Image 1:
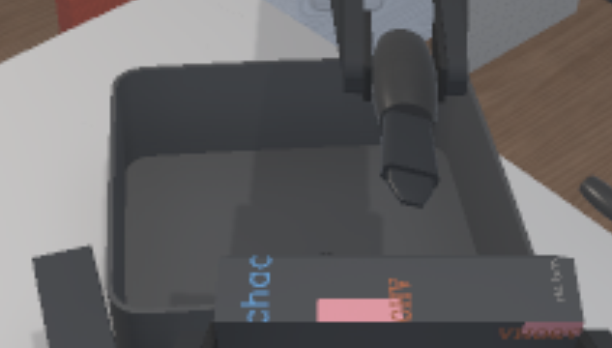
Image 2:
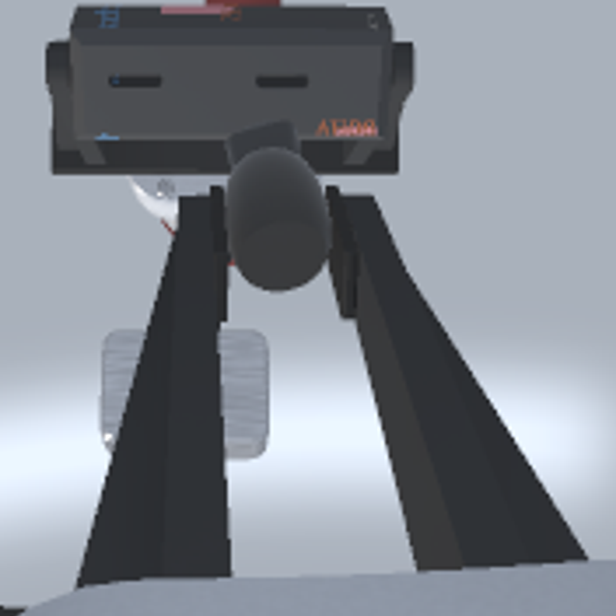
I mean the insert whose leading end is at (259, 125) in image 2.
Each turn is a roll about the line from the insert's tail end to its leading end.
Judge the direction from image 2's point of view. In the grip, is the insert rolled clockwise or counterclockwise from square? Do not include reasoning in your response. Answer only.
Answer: Counterclockwise
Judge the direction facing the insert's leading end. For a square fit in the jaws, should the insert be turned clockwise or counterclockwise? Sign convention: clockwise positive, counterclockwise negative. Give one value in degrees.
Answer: -16
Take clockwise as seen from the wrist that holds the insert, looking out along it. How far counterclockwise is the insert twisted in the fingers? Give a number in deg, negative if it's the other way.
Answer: 16
